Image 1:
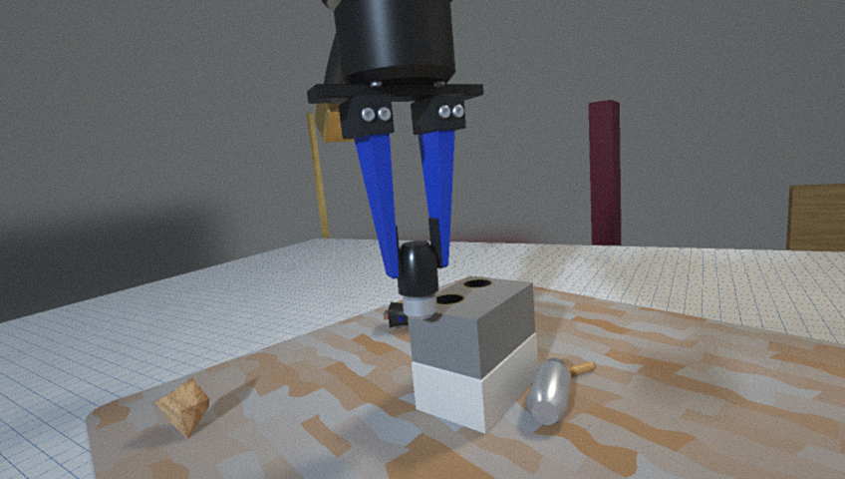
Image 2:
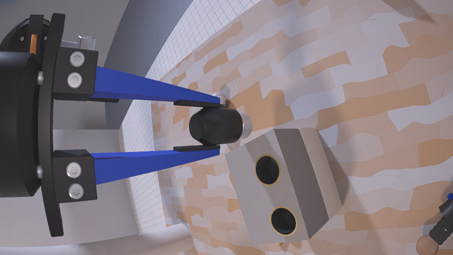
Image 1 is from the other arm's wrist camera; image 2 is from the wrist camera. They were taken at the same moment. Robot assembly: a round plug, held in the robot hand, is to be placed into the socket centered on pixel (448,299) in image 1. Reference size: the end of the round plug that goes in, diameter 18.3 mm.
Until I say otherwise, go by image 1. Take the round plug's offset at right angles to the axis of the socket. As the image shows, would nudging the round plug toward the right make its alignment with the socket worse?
No

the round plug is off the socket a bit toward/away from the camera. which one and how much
toward, 29 mm

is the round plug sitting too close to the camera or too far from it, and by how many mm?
too close to the camera, 29 mm
